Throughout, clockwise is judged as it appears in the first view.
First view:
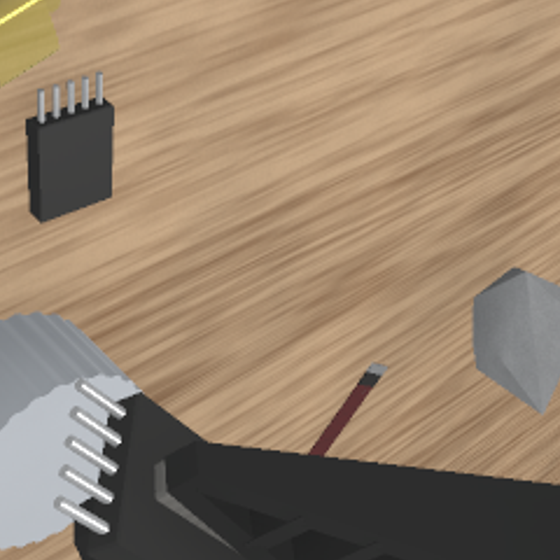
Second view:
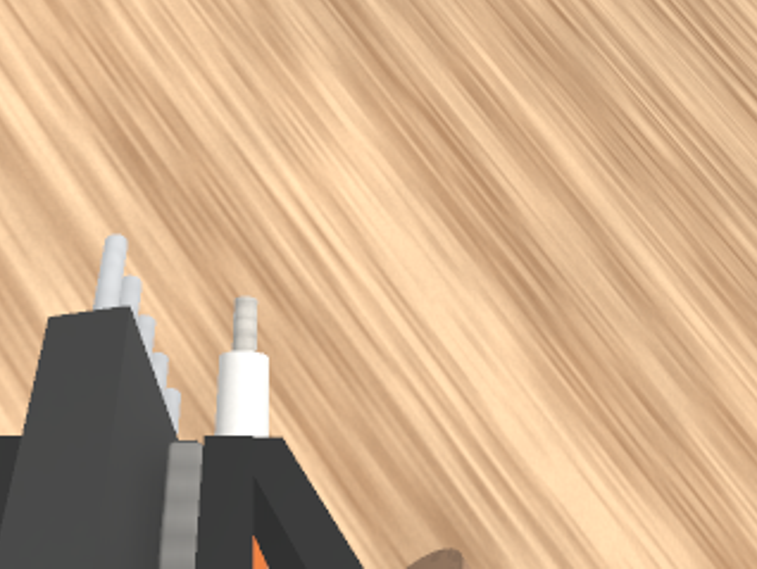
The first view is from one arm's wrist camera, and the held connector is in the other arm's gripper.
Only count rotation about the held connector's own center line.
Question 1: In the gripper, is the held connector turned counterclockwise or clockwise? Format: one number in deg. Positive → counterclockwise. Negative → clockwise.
-11
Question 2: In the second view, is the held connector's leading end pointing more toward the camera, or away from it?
away
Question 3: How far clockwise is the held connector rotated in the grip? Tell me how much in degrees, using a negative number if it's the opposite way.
+11
